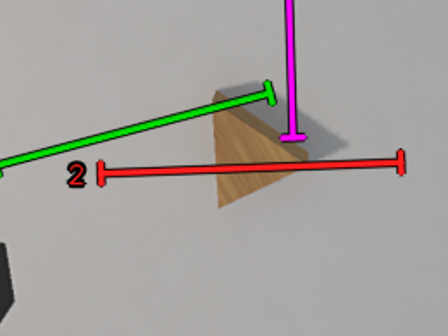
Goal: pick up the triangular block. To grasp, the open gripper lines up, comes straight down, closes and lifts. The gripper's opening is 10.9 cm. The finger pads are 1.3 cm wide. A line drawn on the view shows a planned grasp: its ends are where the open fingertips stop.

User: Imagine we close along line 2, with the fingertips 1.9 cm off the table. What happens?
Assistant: A finger catches its edge, and pushes it aside.
